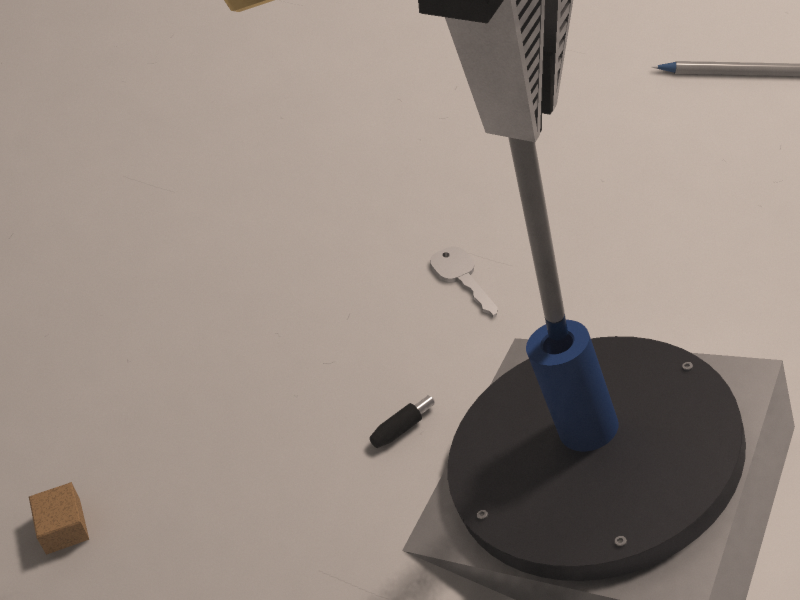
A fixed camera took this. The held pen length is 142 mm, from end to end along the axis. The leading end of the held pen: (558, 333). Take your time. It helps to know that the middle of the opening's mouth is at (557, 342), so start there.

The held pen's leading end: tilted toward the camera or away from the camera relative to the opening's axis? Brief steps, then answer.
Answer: If it were straight, the held pen would be seen about 49° from end-on
It's seen about 33° from end-on
Its tail end leans 49 - 33 = 16° toward the camera, so its leading end points away from the camera
=> away
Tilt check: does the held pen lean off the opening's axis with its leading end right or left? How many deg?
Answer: left, 5 degrees
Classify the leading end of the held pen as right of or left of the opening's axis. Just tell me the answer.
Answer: right
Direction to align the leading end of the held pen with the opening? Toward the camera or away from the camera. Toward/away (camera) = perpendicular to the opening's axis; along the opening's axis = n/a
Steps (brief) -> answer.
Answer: Leading end at (558, 333), opening at (557, 342)
Gap along the axis ≈ 1.0 mm
Pushed straight in, it lands at (558, 335)
Its miss has a component of 6.0 px away from the camera
Scale that way ≈ 1.63 px/mm
Offset = 6.0 / 1.63 = 3.7 mm
=> toward
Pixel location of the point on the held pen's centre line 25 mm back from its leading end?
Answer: (551, 298)
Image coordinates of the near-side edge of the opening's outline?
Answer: (560, 351)
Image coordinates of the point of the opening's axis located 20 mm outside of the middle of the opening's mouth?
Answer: (544, 305)
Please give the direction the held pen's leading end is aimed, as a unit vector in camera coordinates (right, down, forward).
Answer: [0.22, 0.57, 0.79]
